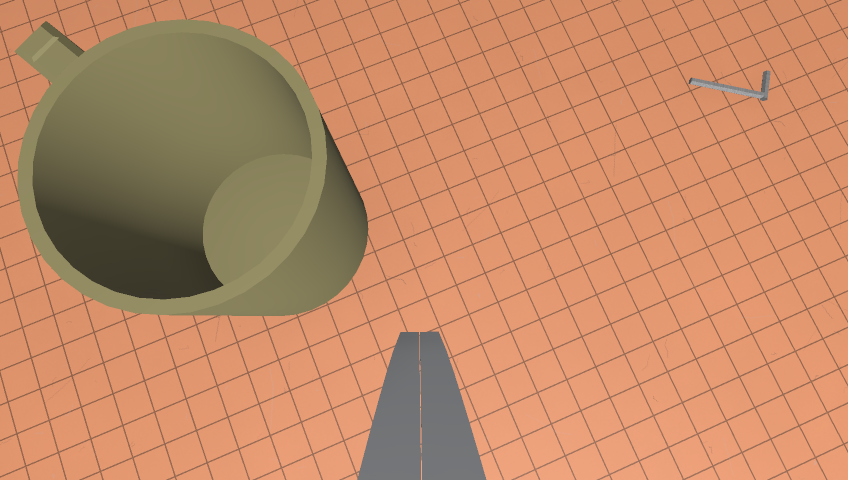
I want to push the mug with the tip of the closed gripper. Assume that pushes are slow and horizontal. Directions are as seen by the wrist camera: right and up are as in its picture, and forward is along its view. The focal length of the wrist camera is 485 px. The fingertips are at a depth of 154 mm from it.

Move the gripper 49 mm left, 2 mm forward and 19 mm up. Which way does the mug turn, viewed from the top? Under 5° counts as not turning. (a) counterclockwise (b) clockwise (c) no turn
b

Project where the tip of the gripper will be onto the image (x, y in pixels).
[268, 280]

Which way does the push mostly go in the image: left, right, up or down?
left

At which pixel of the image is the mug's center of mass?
[236, 198]
